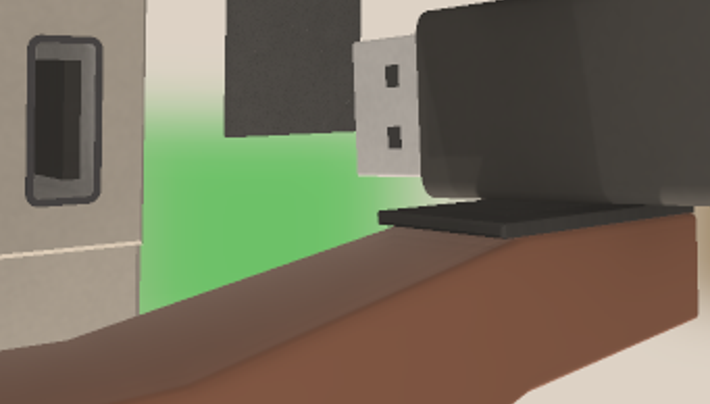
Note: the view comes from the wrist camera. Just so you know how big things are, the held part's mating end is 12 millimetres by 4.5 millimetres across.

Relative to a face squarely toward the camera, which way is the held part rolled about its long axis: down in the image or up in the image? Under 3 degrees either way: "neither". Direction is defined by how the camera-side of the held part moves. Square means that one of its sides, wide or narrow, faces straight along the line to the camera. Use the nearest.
neither
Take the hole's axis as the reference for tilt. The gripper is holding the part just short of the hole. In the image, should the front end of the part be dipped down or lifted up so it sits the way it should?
up
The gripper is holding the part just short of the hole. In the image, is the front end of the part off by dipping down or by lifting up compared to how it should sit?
down
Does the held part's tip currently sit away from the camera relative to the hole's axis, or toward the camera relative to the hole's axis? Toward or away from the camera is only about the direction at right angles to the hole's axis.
away
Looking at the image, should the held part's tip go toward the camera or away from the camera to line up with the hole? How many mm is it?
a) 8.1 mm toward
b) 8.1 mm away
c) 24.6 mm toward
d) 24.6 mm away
c
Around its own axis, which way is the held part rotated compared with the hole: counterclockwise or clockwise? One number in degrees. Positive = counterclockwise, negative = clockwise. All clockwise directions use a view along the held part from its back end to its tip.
1
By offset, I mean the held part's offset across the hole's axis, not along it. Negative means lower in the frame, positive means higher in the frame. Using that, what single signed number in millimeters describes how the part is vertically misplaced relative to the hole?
+3.3 mm
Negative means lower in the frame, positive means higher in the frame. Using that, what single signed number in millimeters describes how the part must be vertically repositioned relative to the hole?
-3.3 mm
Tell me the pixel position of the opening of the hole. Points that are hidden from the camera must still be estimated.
[65, 120]
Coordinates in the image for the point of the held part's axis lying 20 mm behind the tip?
[531, 99]
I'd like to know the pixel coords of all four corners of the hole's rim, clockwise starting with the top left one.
[35, 42], [95, 44], [93, 195], [33, 199]
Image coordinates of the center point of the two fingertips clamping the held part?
[625, 95]
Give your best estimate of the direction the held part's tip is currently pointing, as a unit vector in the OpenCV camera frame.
[-0.72, 0.05, 0.70]
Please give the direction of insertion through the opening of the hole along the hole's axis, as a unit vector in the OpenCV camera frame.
[-0.72, -0.03, 0.70]
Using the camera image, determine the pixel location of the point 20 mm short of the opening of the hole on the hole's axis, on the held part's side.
[190, 135]
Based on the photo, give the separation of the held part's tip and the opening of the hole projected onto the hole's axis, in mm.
7.3
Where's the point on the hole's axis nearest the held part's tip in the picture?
[105, 125]
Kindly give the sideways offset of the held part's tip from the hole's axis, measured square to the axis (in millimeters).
24.8
